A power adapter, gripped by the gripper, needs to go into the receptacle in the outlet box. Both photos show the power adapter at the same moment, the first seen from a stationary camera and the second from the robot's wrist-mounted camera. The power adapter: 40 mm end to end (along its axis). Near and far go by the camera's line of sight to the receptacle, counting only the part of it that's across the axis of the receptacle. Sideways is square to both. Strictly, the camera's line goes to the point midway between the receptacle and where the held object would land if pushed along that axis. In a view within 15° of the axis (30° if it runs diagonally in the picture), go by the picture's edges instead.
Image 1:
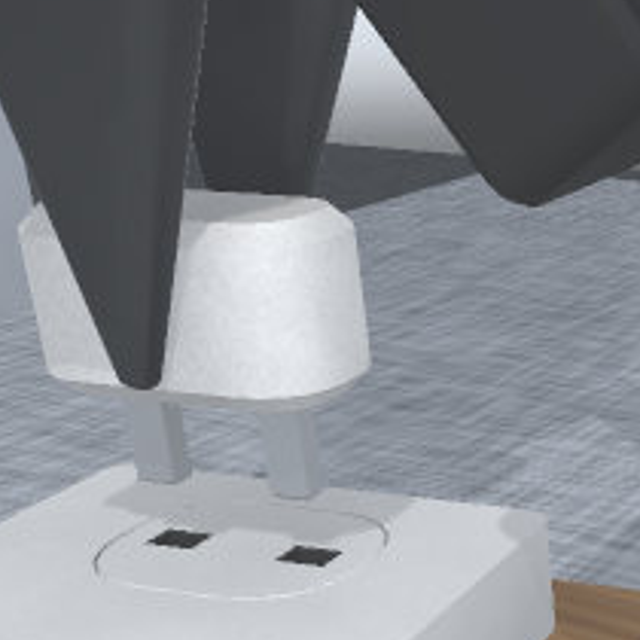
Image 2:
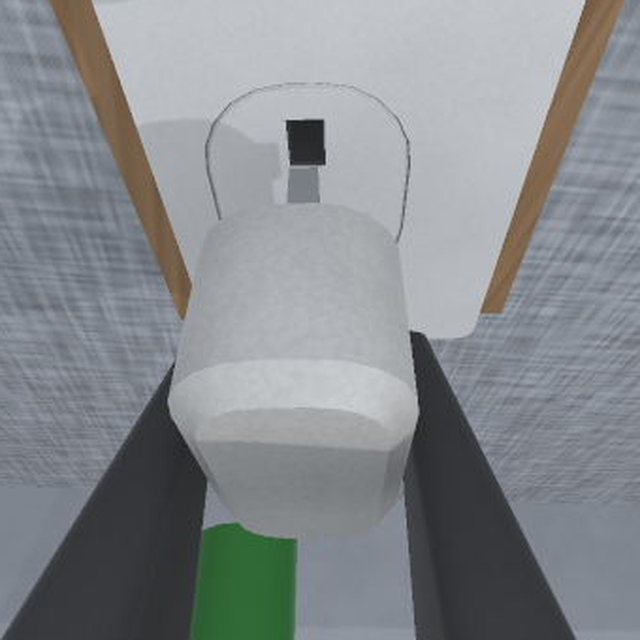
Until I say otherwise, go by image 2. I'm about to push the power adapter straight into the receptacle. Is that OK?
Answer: Yes. It's lined up and straight, so guide it straight in.
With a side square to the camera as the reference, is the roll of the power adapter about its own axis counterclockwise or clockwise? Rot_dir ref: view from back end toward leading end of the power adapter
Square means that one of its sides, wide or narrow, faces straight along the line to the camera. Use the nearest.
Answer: counterclockwise
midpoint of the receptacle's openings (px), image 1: (243, 547)
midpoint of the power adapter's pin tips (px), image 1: (231, 487)
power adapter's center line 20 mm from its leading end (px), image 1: (208, 353)
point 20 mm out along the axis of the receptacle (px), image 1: (221, 418)
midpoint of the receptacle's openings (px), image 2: (310, 200)
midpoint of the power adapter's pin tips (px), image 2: (309, 240)
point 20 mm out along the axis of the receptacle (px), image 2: (308, 288)
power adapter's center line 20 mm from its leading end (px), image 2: (306, 342)
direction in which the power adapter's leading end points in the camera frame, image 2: [0.00, -0.79, 0.61]
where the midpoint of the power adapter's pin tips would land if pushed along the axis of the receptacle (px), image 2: (310, 202)
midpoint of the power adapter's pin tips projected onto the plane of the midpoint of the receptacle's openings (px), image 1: (241, 547)
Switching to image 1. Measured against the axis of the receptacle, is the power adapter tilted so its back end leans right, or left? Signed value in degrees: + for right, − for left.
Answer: 0
